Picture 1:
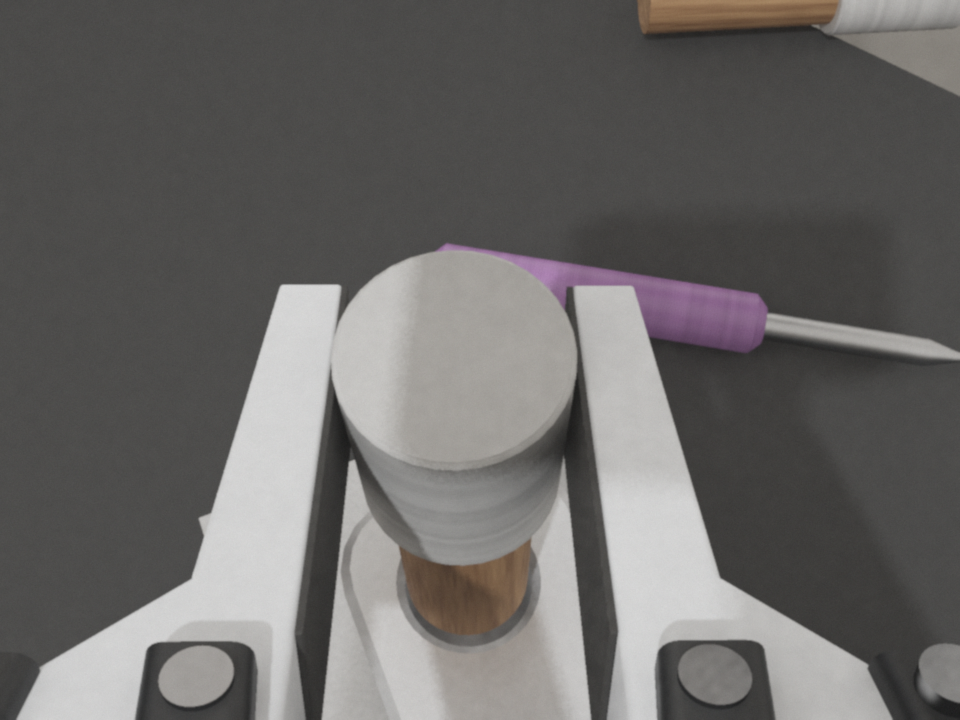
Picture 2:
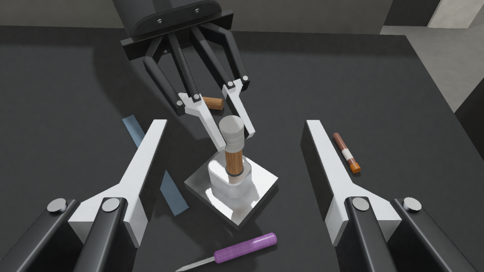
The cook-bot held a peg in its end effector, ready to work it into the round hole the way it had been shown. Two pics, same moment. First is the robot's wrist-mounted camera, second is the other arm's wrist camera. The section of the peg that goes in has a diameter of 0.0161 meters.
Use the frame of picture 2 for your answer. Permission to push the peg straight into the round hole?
Yes. It's lined up and straight, so slide it straight in.
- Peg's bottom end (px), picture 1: [467, 575]
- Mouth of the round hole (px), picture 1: [468, 580]
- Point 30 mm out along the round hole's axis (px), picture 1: [465, 506]
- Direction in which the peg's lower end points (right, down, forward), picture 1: [0.01, 0.44, 0.90]
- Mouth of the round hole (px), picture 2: [234, 168]
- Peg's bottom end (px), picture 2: [234, 167]
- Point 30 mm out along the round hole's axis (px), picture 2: [233, 151]
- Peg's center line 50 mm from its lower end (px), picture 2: [232, 135]
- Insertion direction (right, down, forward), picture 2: [0.02, 0.65, 0.76]
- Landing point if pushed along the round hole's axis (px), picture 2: [234, 168]
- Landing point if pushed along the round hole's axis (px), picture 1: [467, 578]
